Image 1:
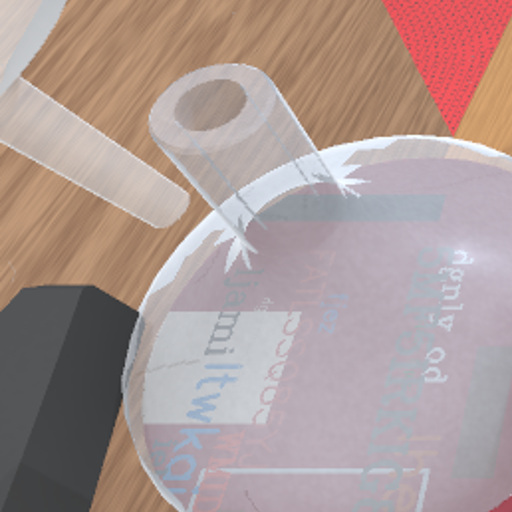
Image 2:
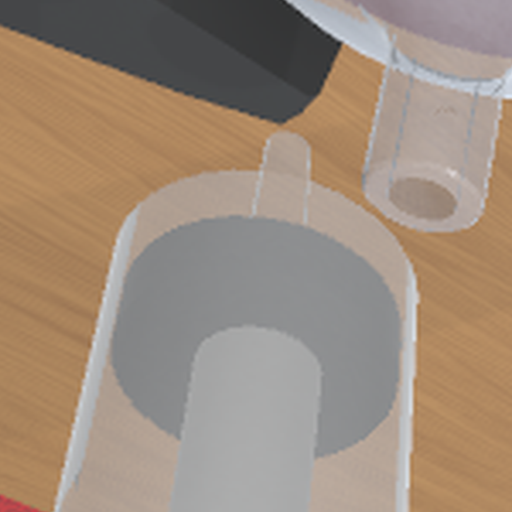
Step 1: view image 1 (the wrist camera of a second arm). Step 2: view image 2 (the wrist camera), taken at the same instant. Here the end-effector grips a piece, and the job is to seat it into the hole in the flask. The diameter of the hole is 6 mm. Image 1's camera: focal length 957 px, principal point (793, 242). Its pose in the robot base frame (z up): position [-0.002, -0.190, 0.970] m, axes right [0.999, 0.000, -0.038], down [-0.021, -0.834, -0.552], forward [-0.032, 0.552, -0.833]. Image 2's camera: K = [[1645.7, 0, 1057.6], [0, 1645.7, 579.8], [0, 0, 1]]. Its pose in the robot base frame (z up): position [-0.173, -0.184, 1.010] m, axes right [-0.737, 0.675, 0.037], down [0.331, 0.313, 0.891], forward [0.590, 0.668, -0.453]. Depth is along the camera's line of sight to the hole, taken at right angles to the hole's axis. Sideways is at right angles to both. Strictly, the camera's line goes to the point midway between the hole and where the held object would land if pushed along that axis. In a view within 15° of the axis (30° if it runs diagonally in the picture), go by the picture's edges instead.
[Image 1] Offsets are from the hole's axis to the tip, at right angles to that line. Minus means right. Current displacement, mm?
7 mm

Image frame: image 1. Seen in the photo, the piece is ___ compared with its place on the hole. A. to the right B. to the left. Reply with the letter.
B

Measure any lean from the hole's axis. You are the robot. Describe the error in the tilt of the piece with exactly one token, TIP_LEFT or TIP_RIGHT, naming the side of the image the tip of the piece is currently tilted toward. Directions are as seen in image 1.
TIP_RIGHT

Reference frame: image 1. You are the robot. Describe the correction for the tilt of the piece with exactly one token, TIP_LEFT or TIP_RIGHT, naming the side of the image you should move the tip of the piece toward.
TIP_LEFT

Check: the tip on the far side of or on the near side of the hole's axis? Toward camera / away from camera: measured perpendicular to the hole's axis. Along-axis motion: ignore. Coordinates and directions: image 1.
near side

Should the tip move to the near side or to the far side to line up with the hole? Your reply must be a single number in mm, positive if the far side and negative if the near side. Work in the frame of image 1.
9

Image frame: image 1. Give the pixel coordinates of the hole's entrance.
(210, 104)

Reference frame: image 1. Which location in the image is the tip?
(170, 209)

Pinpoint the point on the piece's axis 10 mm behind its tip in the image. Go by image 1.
(51, 135)

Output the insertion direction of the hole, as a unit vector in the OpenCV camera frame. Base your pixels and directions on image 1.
[0.00, 0.55, 0.83]

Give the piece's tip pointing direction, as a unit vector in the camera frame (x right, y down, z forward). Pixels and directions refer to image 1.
[0.31, 0.49, 0.81]

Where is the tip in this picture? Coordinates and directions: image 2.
(288, 149)

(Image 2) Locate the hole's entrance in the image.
(422, 199)

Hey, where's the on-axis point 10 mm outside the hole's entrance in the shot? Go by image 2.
(404, 290)

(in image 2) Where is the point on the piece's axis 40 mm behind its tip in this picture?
(244, 481)

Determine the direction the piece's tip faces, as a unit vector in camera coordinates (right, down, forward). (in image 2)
[-0.21, -0.75, 0.62]

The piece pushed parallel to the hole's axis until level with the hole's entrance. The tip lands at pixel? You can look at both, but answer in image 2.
(290, 142)

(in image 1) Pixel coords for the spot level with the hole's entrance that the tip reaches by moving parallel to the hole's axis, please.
(175, 214)
